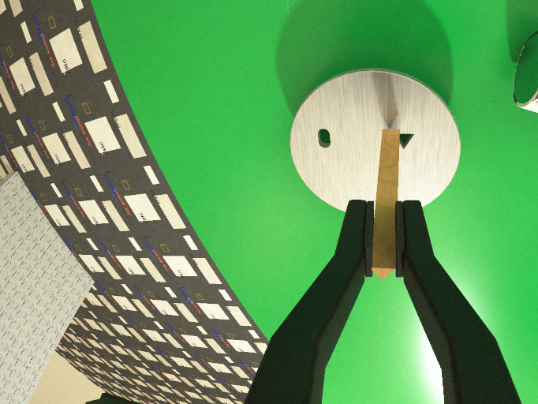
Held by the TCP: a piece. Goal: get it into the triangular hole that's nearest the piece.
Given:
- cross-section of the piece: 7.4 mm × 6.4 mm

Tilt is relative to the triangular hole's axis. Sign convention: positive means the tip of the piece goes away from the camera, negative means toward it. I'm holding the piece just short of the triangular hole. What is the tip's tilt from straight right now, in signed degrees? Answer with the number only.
-5
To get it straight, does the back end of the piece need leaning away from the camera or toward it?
Toward the camera
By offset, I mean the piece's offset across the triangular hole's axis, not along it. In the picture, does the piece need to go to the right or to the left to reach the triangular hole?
It needs to go to the right.
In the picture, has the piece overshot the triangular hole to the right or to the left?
It has overshot to the left.
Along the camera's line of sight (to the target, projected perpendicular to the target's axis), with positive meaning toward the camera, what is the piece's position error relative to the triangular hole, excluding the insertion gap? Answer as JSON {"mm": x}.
{"mm": 3.9}
